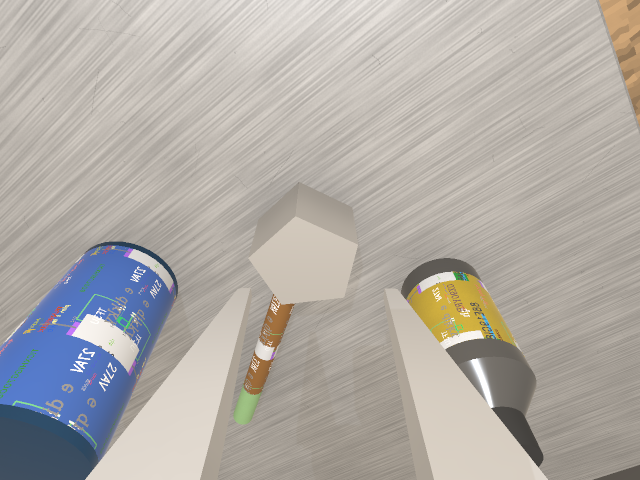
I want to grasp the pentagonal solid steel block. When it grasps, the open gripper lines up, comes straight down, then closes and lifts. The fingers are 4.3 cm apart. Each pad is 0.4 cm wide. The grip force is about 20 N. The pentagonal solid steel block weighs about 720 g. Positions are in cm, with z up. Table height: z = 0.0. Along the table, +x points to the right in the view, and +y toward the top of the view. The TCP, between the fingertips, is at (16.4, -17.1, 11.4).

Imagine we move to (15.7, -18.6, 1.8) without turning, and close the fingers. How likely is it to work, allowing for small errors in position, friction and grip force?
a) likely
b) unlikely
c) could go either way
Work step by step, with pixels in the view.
Open fingertips: (265, 202) and (344, 202)
Their height above the table: 1.8 cm
Way in: clear.
The fingers overlap it by 2.4 cm from their tips.
They meet a corner or a slope.
That's too steep for friction to hold.
Answer: b

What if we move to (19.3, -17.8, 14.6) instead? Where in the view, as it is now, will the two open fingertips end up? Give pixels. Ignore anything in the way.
(345, 392) and (507, 392)

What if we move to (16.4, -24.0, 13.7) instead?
(259, 479) and (376, 479)

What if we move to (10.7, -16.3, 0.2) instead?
(176, 150) and (254, 151)

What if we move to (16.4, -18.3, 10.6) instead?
(256, 305) and (377, 306)

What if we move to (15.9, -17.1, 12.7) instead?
(227, 320) and (372, 320)

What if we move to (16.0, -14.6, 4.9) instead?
(259, 150) and (359, 151)

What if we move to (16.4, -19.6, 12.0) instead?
(255, 361) and (380, 361)

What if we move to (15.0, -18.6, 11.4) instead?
(214, 326) and (339, 326)
